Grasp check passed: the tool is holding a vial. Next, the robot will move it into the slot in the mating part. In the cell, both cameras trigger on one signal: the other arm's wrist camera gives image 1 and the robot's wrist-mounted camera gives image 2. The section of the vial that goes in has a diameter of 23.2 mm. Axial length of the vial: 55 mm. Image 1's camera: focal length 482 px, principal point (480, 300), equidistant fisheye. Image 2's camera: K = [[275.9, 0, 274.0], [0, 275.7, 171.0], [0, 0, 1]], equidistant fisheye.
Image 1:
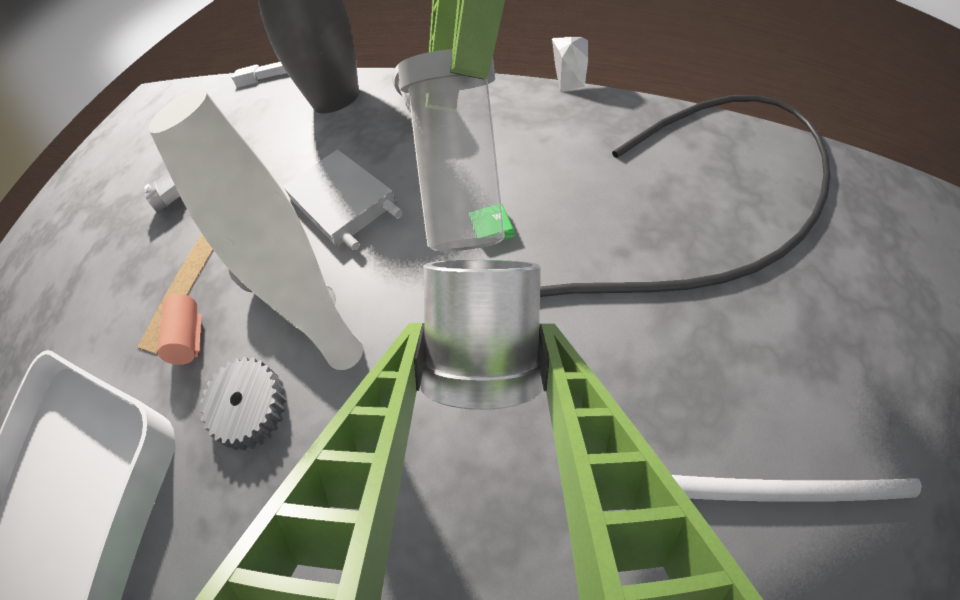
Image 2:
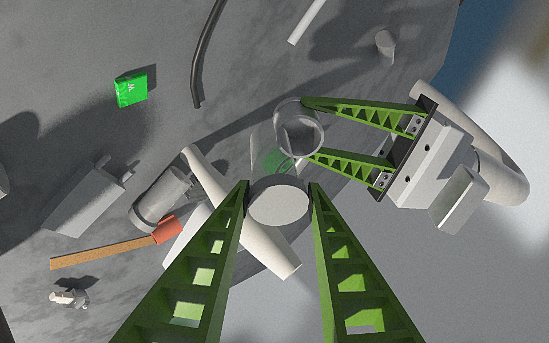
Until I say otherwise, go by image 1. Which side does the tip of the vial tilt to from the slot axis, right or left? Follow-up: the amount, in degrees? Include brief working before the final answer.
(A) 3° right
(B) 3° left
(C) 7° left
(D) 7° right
Tip at (466, 244)
50 mm back along its center line: (447, 78)
If it were straight, that would be at (467, 81)
The difference has a component of 19.3 px left
At about 3.36 px/mm, that's 19.3 / 3.36 = 5.7 mm
Its tail end leans asin(5.7 / 50) = 7° that way, so its tip points right
Answer: D

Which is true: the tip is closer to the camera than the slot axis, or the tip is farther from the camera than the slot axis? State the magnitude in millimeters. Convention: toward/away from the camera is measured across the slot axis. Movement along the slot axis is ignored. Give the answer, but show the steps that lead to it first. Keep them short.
Image 1: tip at (466, 244), slot at (482, 264)
Image 2: tip at (269, 138), slot at (300, 137)
Let g be the gap along the axis, d the offset away from image 1's camera, and s the offset to the right in image 1
s ≈ -4.4 mm
In image 1 it looks 6.1 mm out along the axis: 1.0 g + 0.09 d = 6.1
In image 2 it looks -18.5 mm across the axis (right is positive): -0.83 d + 0.56 s = -18.5
Solving: g = 4.4 mm, d = 19.3 mm
Answer: 19.3 mm farther

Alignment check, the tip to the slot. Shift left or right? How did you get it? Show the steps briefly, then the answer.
Tip at (466, 244), slot at (482, 264)
Gap along the axis ≈ 4.4 mm
Pushed straight in, it lands at (466, 258)
Its miss has a component of 15.6 px left
Scale that way ≈ 3.56 px/mm
Offset = 15.6 / 3.56 = 4.4 mm
Answer: right

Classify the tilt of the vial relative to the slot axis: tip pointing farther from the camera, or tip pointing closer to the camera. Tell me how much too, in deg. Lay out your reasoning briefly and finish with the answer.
If it were straight, the vial would be seen about 87° from end-on
It's seen about 81° from end-on
Its tail end leans 87 - 81 = 6° closer to the camera, so its tip points farther from the camera
Answer: 6° farther

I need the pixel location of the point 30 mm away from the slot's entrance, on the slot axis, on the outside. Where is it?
(482, 149)

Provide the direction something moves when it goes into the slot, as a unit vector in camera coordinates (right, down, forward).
[0.00, 0.99, 0.16]

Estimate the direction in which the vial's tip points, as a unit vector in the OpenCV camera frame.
[0.11, 0.96, 0.27]

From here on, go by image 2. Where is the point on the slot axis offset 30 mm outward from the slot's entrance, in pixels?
(306, 162)

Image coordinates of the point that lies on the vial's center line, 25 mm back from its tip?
(272, 164)

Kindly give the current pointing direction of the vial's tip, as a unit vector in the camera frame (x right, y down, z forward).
[-0.10, -0.65, 0.75]

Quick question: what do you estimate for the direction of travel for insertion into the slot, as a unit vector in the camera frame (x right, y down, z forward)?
[-0.03, -0.54, 0.84]

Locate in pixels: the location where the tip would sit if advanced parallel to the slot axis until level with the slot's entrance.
(268, 135)
